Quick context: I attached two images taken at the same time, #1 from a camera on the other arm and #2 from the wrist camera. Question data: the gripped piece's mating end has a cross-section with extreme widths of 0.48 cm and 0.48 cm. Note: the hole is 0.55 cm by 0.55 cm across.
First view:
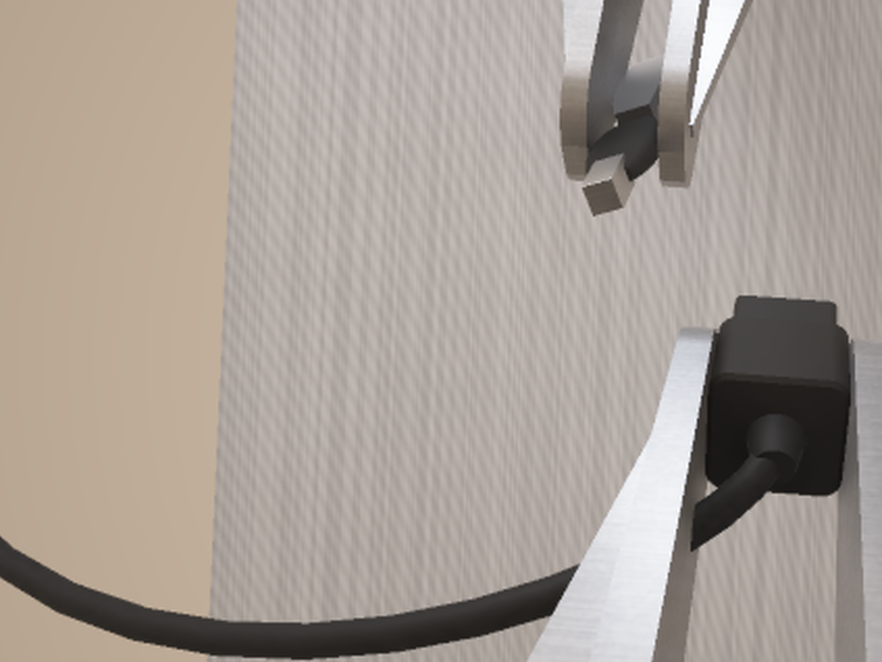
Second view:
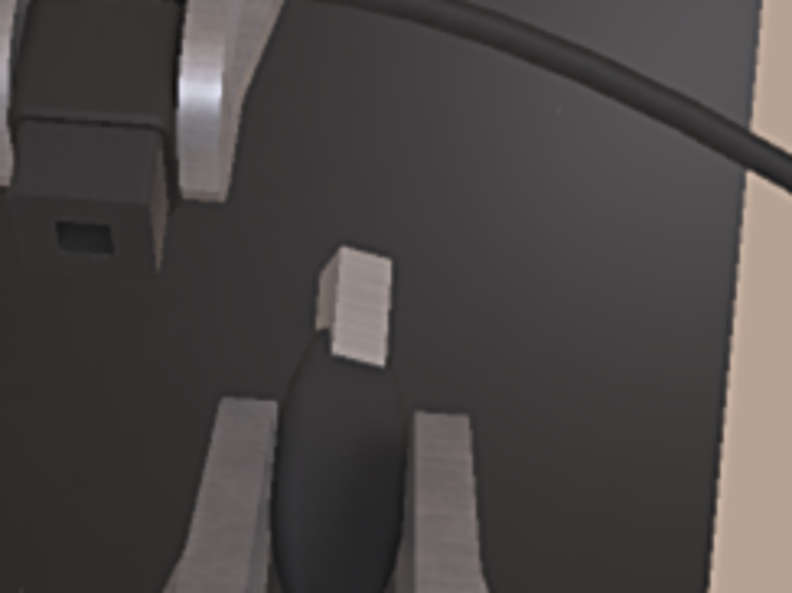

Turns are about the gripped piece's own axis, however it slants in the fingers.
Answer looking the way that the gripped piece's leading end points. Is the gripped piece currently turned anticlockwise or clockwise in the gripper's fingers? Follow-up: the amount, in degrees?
20° clockwise

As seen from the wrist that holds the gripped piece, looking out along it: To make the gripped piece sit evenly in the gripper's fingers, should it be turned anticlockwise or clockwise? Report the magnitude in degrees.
20° anticlockwise

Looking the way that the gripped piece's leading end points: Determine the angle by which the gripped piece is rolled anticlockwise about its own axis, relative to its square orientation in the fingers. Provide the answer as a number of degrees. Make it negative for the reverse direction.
-20

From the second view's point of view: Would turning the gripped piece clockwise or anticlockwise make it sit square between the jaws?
Anticlockwise
